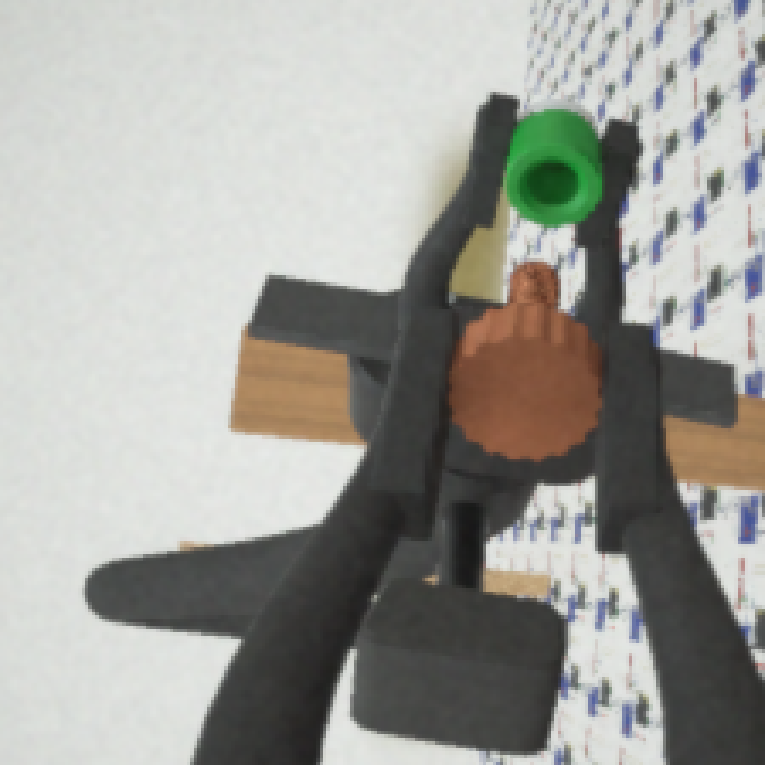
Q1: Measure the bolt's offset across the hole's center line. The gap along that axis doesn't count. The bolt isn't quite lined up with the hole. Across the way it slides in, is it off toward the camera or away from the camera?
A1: away
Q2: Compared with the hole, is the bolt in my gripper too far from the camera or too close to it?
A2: It's too far from the camera.
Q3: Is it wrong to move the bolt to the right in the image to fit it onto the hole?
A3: No
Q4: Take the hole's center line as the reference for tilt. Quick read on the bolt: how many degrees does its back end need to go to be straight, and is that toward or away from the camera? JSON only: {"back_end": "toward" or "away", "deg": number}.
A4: {"back_end": "away", "deg": 6.7}
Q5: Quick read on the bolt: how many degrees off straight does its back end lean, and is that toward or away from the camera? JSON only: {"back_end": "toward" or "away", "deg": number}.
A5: {"back_end": "toward", "deg": 6.7}
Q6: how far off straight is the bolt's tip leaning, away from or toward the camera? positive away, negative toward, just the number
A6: +6.7°
